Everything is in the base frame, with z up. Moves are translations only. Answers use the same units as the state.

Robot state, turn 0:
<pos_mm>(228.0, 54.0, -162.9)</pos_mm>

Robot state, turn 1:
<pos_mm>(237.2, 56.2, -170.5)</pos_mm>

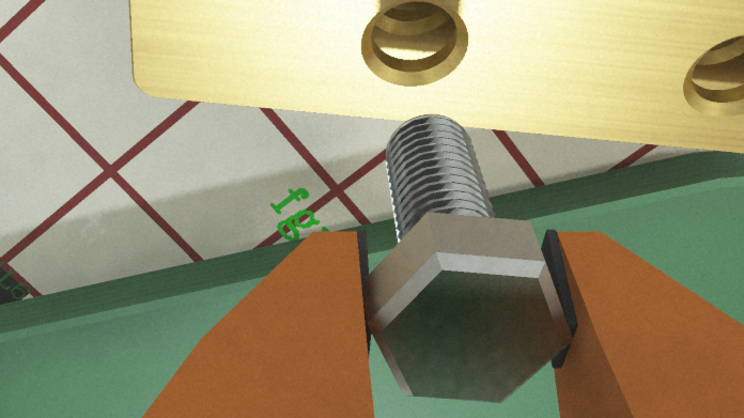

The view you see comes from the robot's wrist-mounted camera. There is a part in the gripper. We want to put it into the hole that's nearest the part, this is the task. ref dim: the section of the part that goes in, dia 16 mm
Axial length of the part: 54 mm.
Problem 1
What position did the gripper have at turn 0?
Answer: (228.0, 54.0, -162.9)
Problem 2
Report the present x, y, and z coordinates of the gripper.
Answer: (237.2, 56.2, -170.5)
